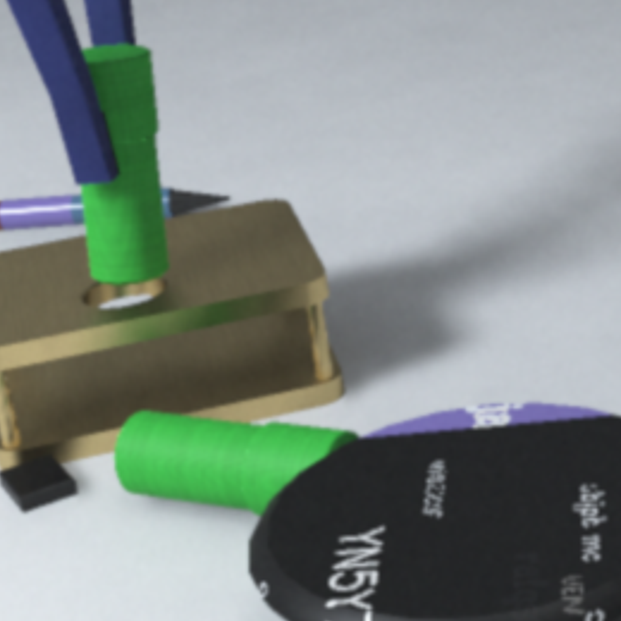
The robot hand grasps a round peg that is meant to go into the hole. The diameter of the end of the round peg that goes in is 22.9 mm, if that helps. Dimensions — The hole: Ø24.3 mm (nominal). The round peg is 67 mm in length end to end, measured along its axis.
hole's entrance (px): [123, 290]
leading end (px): [130, 274]
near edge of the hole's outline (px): [126, 304]
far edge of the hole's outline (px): [120, 276]
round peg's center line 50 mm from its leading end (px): [112, 109]
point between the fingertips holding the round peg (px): [117, 161]
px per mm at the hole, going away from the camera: 1.2
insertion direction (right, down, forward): [0.11, 0.93, 0.36]
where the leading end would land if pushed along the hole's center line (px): [133, 286]
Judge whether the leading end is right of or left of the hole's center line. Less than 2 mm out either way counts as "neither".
right
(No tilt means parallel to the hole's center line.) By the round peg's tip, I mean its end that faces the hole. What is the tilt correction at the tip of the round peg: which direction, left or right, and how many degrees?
Right, 5°
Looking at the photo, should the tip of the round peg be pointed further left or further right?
It should be pointed further right.
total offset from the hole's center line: 3.2 mm
